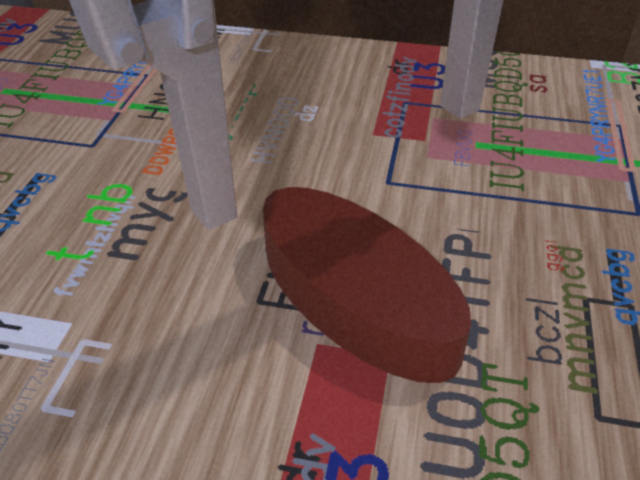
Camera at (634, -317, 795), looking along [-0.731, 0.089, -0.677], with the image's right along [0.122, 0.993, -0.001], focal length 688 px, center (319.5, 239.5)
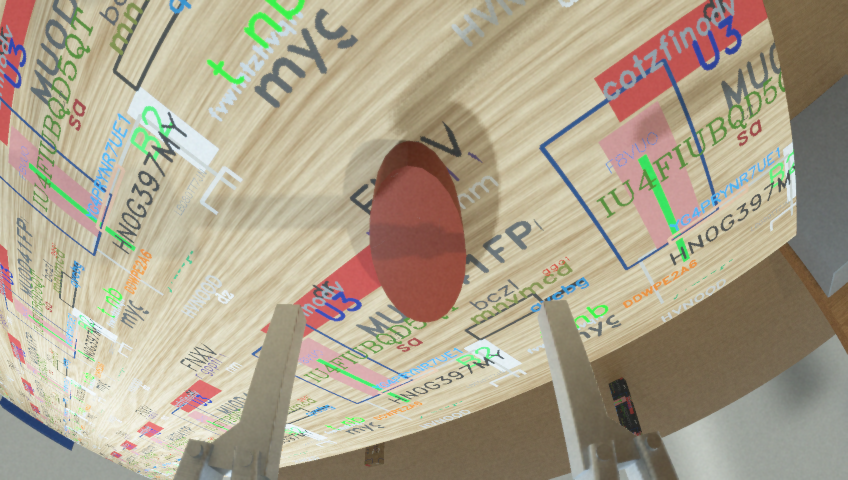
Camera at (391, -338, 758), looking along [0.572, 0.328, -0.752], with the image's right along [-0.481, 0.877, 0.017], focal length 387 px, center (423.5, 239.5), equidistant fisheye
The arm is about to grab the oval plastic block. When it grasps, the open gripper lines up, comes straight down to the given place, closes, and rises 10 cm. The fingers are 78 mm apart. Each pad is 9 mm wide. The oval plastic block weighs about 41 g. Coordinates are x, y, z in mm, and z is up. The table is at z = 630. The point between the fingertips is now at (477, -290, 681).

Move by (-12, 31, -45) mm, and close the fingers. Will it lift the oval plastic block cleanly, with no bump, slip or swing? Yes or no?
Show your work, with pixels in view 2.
Open fingertips: (406, 235) and (585, 233)
Their height above the table: 7 mm
Way in: a finger hits the oval plastic block at (385, 261).
Answer: No

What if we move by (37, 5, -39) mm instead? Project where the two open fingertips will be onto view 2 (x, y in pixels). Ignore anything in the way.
(308, 294) and (476, 293)

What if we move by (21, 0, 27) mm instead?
(275, 410) and (512, 411)

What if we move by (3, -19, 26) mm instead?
(226, 367) and (501, 372)

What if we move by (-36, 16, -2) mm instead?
(394, 256) and (643, 251)
